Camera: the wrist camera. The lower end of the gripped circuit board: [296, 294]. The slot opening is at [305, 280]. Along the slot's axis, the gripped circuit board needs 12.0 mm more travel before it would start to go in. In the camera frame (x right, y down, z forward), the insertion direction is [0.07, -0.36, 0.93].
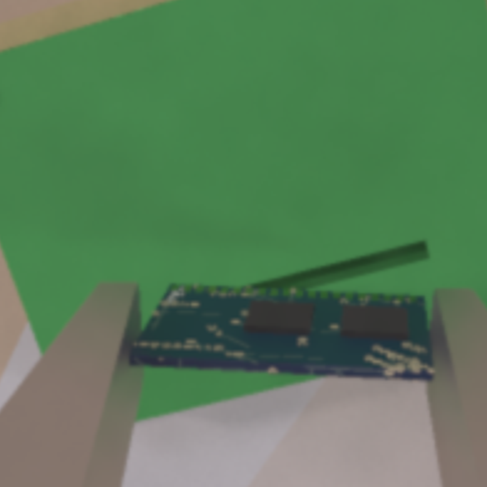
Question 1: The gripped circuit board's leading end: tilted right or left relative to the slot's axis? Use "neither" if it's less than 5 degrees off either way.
neither
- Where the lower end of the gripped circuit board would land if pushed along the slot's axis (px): [300, 272]
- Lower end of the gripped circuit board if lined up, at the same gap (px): [302, 301]

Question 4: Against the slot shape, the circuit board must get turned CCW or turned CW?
CCW

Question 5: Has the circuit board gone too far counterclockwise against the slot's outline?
No
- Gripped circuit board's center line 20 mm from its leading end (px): [287, 335]

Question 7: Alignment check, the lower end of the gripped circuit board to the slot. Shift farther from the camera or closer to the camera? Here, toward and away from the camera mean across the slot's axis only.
Farther

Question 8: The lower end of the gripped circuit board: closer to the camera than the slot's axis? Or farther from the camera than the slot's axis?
Closer

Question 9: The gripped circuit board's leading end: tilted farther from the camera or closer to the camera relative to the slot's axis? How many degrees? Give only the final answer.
0 degrees

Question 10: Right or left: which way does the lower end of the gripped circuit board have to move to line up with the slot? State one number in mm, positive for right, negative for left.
+1.1

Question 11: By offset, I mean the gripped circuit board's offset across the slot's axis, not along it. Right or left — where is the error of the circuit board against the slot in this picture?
Left
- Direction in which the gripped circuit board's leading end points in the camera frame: [0.08, -0.35, 0.93]
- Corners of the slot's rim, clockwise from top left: [185, 300], [425, 239], [430, 258], [190, 318]
